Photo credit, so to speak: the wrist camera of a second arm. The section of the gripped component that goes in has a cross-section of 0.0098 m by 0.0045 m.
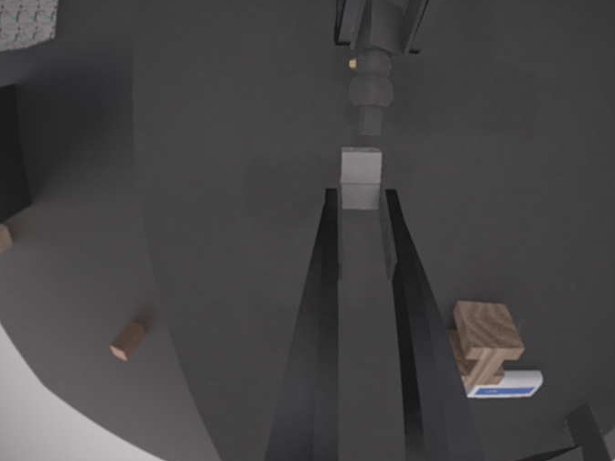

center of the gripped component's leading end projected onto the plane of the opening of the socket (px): (367, 151)
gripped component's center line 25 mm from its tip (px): (372, 71)
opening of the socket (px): (361, 149)
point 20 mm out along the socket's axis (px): (362, 99)
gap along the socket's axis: 6.7 mm
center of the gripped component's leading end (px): (367, 134)
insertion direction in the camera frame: [0.00, 0.91, 0.41]
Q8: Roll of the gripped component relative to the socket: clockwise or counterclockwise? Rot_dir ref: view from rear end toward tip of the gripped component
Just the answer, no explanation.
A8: counterclockwise
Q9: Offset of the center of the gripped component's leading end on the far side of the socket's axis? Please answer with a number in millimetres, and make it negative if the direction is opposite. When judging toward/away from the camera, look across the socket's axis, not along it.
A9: -2.6
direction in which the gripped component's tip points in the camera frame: [-0.08, 0.96, 0.26]
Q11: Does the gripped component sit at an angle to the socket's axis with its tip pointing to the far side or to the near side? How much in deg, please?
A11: 9° to the near side
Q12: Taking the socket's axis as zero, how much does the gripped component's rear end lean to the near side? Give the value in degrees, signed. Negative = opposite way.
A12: -9
